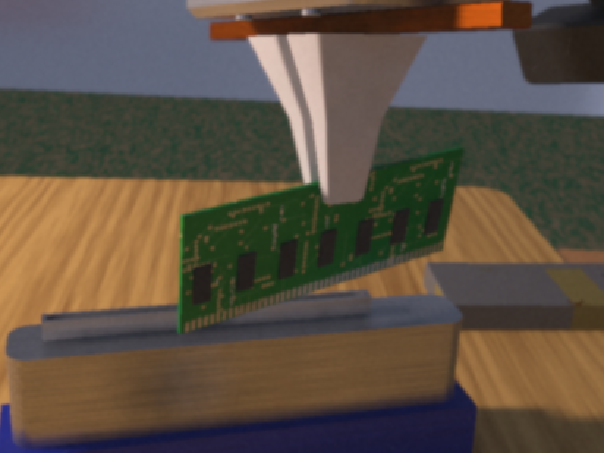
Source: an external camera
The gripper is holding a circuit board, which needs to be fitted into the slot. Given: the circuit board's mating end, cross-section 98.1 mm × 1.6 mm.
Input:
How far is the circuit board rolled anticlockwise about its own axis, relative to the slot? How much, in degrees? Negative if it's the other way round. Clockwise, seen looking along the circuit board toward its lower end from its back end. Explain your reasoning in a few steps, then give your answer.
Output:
Across its lower end, its midline runs from [187, 330] to [435, 251]
Matched to the slot, that would run from [172, 299] to [459, 277]
So it's rolled about 19° anticlockwise
Answer: 19
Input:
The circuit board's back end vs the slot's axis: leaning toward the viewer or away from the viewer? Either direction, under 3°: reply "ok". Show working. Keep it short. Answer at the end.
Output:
Lower end at [321, 287]
20 mm back along its center line: [328, 234]
If it were straight, that would be at [324, 228]
The difference has a component of 5.0 px toward the viewer
At about 1.22 px/mm, that's 5.0 / 1.22 = 4.1 mm
Its back end leans asin(4.1 / 20) = 12° that way, so its lower end points away from the viewer
Answer: Toward
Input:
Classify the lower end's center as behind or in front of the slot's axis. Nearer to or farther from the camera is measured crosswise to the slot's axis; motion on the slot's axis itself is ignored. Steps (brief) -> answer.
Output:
Lower end at [321, 287], slot at [212, 304]
Gap along the axis ≈ 5.0 mm
Pushed straight in, it lands at [320, 302]
Its miss has a component of 5.8 px away from the viewer
Scale that way ≈ 1.43 px/mm
Offset = 5.8 / 1.43 = 4.1 mm
Answer: Behind
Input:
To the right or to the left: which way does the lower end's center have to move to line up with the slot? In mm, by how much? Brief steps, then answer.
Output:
Lower end at [321, 287], slot at [212, 304]
Gap along the axis ≈ 5.0 mm
Pushed straight in, it lands at [320, 302]
Its miss has a component of 107.9 px to the right
Scale that way ≈ 3.22 px/mm
Offset = 107.9 / 3.22 = 33.5 mm
Answer: 33.5 mm left
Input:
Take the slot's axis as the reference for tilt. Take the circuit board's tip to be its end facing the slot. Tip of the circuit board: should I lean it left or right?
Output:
Right.
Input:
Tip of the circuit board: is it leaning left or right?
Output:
Left.
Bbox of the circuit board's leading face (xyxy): [185, 250, 436, 332]
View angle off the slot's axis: 64°
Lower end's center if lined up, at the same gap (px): [212, 290]
